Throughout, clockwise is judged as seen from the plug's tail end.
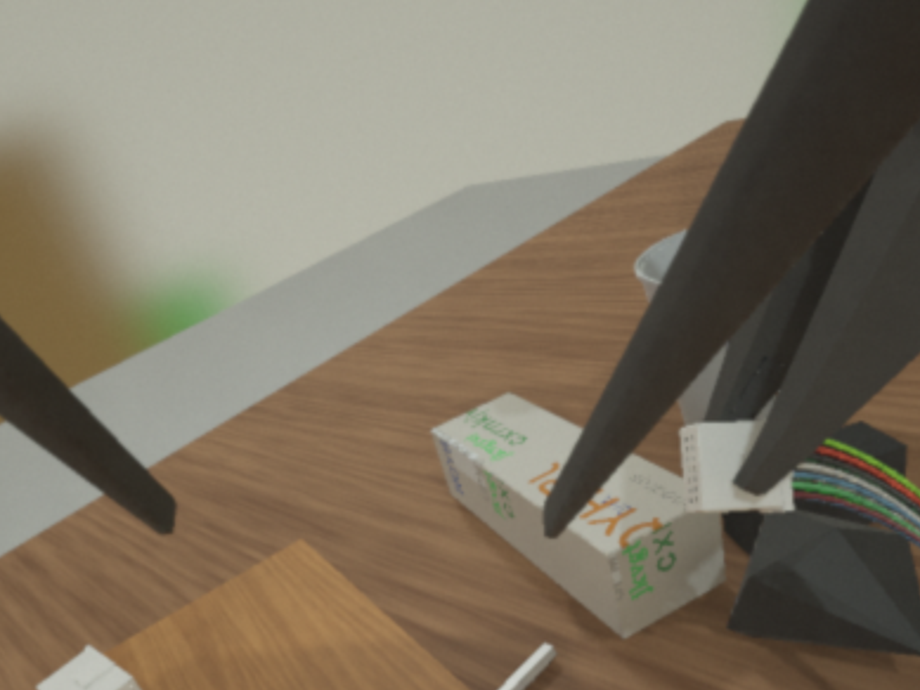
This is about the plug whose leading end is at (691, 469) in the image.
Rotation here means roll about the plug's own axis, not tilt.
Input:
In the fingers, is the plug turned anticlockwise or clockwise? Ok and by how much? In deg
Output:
clockwise, 28°
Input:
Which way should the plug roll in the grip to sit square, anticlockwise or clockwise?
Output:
anticlockwise
